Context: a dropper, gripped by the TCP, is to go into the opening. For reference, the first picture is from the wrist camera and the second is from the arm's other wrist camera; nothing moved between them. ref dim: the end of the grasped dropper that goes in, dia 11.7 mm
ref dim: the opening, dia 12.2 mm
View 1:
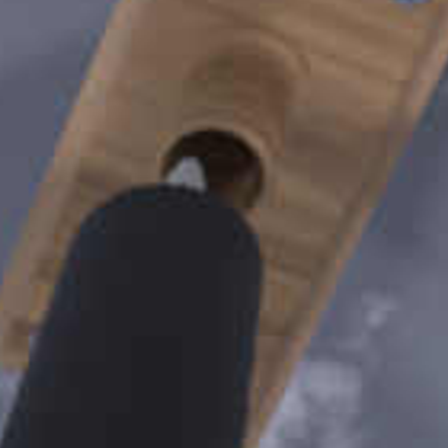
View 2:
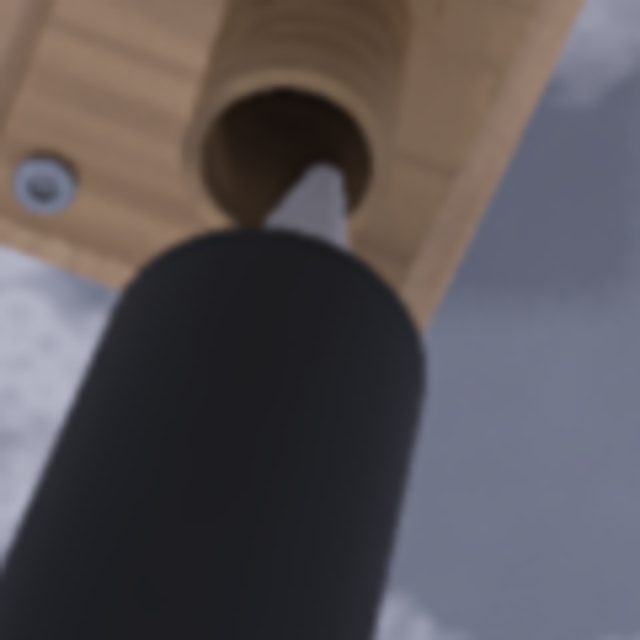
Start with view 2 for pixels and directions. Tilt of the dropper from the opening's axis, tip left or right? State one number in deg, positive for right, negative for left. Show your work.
Tip at (324, 180)
30 mm back along its center line: (243, 435)
If it were straight, that would be at (274, 432)
The difference has a component of 29.7 px left
At about 17.08 px/mm, that's 29.7 / 17.08 = 1.7 mm
Its back end leans asin(1.7 / 30) = 3° that way, so its tip points right
=> 3
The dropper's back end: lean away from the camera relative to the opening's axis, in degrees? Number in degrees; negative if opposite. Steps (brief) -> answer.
If it were straight, the dropper would be seen about 30° from end-on
It's seen about 31° from end-on
Its back end leans 31 - 30 = 1° farther from the camera, so its tip points closer to the camera
=> 1
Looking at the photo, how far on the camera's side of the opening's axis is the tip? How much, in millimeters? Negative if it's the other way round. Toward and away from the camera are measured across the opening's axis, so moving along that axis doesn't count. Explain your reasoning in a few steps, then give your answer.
View 2: tip at (324, 180), opening at (286, 163)
View 1: tip at (189, 167), opening at (212, 175)
Let g be the gap along the axis, d the offset away from view 2's camera, and s the offset to the right in view 2
s ≈ 2.8 mm
In view 2 it looks 0.6 mm out along the axis: 0.49 g + 0.87 d - 0.01 s = 0.6
In view 1 it looks -0.2 mm out along the axis: 0.49 g - 0.87 d + 0.09 s = -0.2
Solving: g = 0.2 mm, d = 0.6 mm
=> -0.6
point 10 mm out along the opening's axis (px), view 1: (198, 218)
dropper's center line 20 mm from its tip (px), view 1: (169, 255)
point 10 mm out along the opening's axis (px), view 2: (269, 237)
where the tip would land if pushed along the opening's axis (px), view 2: (324, 178)
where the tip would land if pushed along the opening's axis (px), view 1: (189, 166)
